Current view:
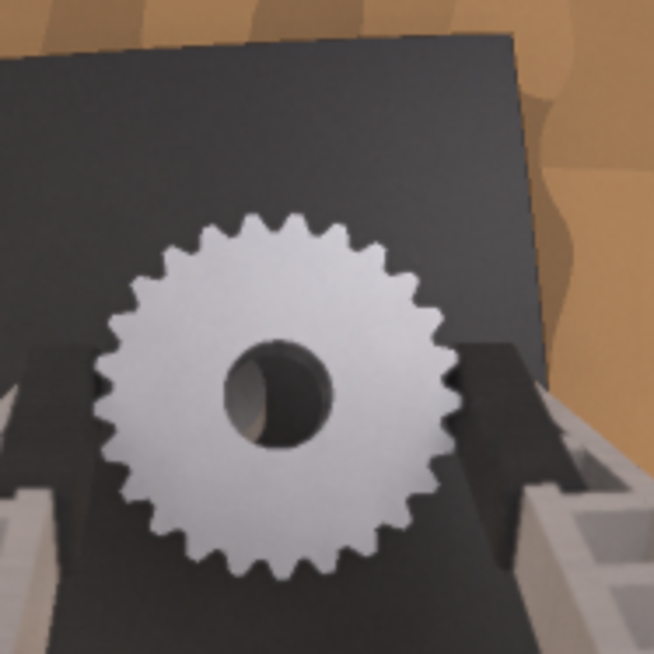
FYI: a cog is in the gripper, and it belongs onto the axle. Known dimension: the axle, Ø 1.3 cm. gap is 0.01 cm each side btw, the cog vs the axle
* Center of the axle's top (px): [216, 391]
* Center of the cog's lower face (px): [272, 404]
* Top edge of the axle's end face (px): [217, 344]
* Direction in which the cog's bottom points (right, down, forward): [-0.04, 0.16, 0.99]
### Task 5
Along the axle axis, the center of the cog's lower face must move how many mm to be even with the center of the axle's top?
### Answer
Hard to tell when looking along the axis: roughly 0 to 4 mm. A look from the side would settle it.
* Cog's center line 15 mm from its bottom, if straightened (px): [272, 392]
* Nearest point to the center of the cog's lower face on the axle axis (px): [216, 390]
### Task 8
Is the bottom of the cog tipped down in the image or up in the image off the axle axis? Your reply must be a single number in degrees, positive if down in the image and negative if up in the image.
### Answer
-2
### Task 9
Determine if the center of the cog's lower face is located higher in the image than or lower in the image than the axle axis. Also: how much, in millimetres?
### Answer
Lower, 1.8 mm
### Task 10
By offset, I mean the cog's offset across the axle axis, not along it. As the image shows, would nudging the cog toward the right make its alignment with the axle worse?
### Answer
Yes
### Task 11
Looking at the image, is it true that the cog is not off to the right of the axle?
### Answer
No
